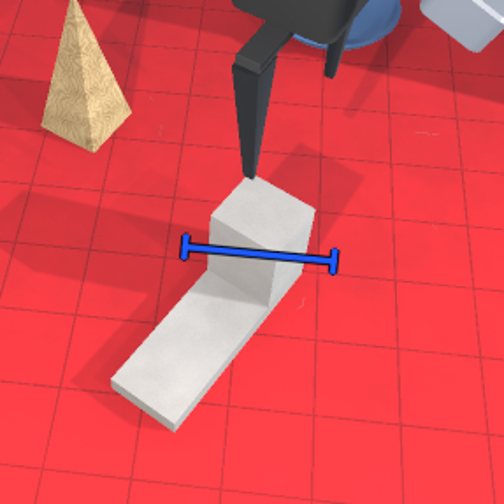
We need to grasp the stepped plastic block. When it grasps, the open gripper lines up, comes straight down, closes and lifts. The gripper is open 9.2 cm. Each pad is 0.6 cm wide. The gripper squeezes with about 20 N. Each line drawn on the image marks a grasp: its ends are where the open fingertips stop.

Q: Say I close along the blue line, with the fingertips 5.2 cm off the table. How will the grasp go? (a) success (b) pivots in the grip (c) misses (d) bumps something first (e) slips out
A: e
